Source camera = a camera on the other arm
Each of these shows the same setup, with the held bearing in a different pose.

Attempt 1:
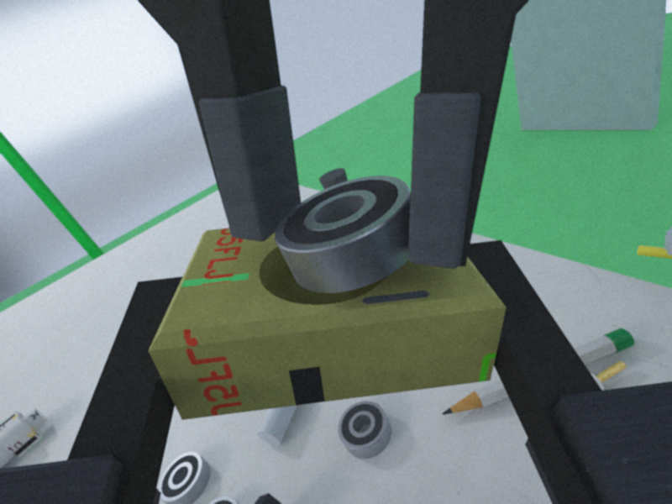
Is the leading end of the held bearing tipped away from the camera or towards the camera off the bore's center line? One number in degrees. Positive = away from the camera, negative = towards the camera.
-1
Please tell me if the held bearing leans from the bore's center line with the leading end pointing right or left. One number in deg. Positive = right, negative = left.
+16
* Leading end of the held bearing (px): [354, 248]
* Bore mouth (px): [324, 262]
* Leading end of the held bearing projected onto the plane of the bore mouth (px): [355, 263]
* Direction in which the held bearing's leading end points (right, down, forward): [0.35, 0.80, 0.49]

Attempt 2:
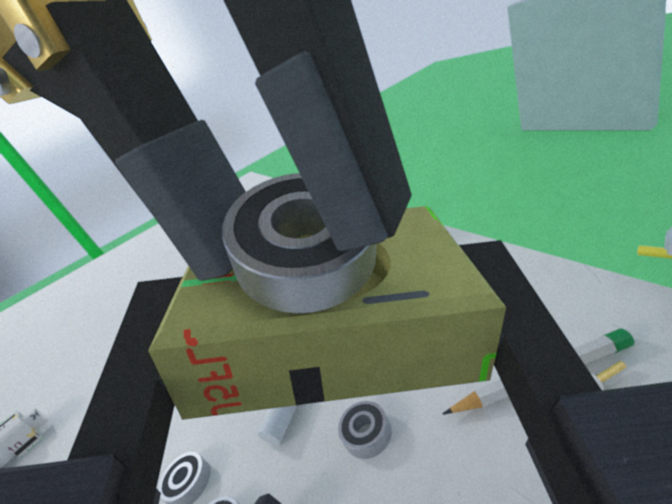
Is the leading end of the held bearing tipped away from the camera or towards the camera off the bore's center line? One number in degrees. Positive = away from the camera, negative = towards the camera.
+16
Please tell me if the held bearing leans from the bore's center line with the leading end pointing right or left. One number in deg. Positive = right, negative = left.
0
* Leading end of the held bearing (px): [305, 253]
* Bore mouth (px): [324, 262]
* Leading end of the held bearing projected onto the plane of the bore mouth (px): [308, 277]
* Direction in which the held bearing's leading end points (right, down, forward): [0.04, 0.67, 0.74]

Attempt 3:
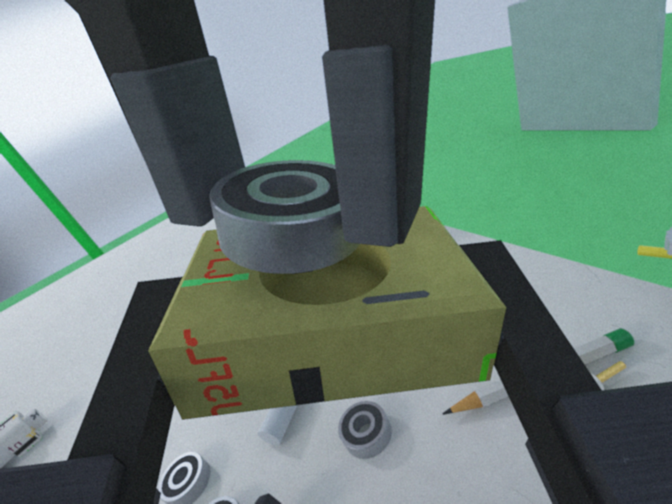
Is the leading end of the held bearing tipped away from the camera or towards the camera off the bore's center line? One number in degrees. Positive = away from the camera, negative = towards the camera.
+3
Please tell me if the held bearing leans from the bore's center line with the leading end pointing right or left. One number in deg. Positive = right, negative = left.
-4
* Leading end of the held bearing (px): [292, 231]
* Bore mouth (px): [324, 262]
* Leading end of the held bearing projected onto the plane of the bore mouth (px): [298, 272]
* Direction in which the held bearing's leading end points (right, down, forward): [0.01, 0.83, 0.56]

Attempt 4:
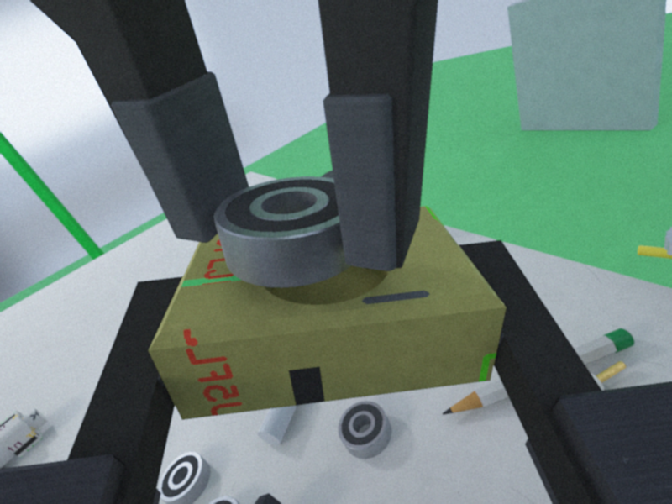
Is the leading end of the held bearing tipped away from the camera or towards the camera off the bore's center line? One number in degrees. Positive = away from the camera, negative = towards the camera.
0
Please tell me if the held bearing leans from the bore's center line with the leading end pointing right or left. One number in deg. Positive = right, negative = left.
0
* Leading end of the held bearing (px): [295, 245]
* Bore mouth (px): [324, 262]
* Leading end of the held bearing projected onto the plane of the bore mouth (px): [300, 272]
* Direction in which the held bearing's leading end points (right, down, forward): [0.08, 0.85, 0.52]

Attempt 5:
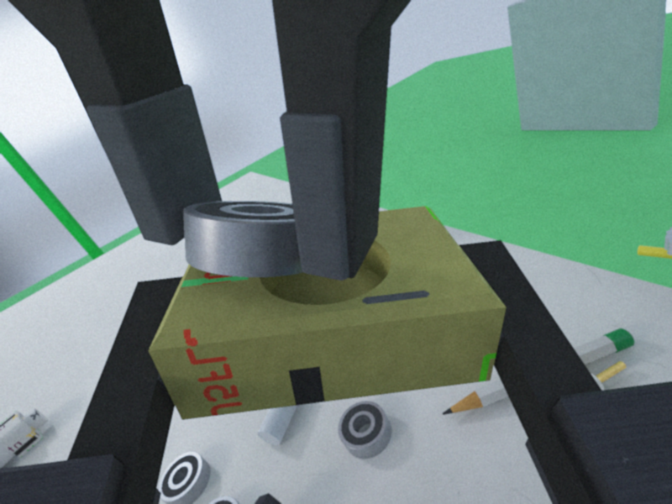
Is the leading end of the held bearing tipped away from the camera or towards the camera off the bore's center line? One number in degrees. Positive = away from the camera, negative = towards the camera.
-15
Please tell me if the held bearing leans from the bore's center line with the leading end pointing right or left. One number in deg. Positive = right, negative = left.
-11
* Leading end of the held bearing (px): [258, 255]
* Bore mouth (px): [324, 262]
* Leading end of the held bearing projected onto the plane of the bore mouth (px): [262, 273]
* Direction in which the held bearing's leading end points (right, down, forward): [-0.06, 0.96, 0.26]

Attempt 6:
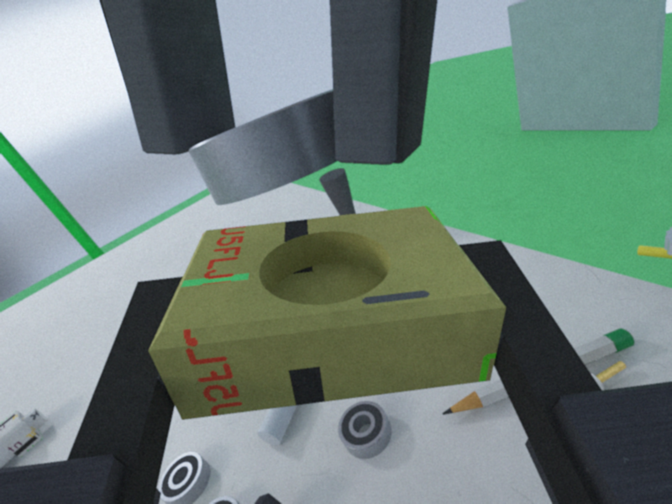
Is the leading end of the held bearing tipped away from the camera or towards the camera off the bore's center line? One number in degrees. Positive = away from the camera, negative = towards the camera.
-11
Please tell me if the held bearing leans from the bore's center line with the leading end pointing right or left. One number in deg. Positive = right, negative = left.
+15
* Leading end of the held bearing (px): [289, 171]
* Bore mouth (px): [324, 262]
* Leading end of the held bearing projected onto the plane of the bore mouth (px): [304, 273]
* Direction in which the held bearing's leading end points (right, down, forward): [0.36, 0.87, 0.35]

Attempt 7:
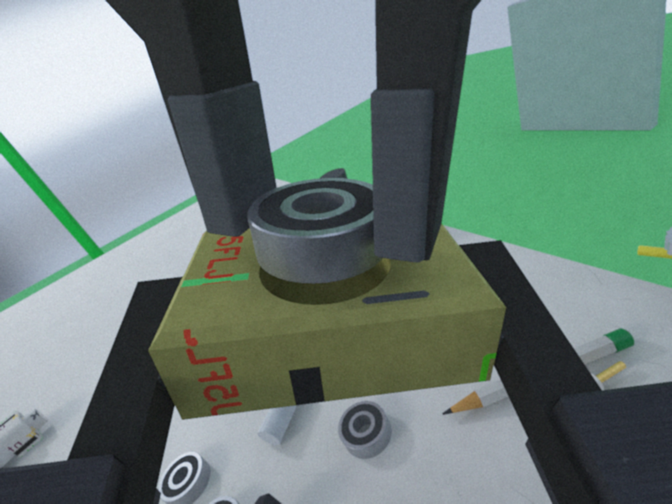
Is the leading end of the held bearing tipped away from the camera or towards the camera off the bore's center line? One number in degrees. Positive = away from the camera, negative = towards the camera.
0
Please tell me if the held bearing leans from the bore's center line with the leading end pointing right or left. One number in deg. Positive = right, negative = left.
0
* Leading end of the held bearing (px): [322, 244]
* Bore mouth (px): [324, 262]
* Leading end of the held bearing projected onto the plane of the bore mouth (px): [324, 262]
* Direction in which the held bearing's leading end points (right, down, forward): [0.08, 0.85, 0.52]
